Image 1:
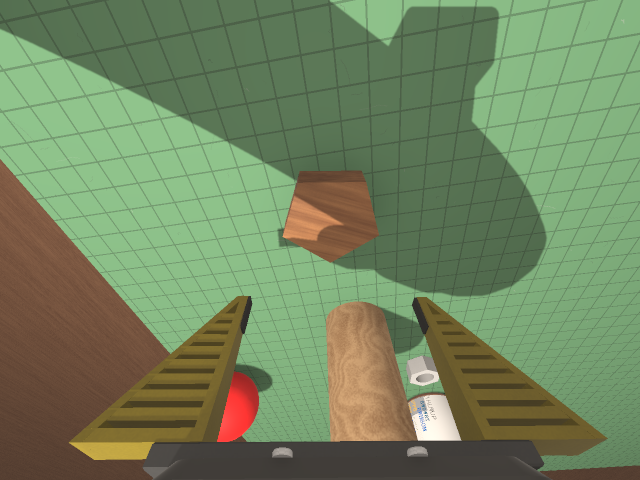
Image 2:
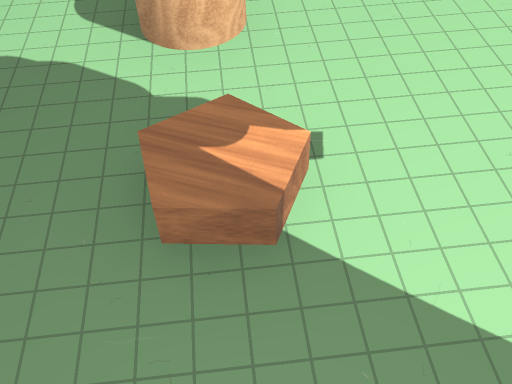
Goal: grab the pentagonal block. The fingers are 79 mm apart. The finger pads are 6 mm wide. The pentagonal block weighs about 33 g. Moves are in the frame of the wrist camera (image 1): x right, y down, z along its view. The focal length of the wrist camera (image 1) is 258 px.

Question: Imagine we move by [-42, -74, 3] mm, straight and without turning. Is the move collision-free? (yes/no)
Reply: yes
